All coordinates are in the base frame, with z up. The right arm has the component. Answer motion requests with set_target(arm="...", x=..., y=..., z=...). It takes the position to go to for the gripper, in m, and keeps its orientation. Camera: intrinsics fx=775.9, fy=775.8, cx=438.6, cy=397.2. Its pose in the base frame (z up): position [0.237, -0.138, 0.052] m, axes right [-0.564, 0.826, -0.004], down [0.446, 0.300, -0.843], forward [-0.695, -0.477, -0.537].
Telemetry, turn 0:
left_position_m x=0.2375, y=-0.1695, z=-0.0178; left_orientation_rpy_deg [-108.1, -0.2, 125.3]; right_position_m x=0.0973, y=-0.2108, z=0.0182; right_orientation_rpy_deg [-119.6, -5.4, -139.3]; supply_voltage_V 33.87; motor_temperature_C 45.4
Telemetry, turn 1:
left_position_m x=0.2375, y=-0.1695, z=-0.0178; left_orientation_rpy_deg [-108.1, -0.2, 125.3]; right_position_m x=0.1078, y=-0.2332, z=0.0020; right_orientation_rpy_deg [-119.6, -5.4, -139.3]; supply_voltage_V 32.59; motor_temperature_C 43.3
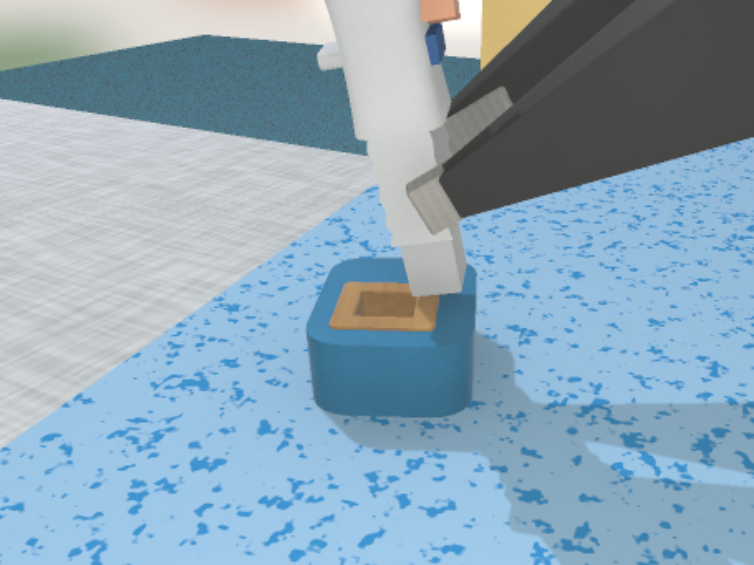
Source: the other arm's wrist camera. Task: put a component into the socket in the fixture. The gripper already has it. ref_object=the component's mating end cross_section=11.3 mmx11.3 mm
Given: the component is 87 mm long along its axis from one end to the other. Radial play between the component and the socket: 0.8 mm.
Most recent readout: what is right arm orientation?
[-119.6, -5.4, -139.3]
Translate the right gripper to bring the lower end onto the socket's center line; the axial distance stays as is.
set_target(arm="right", x=0.1187, y=-0.2402, z=0.0020)
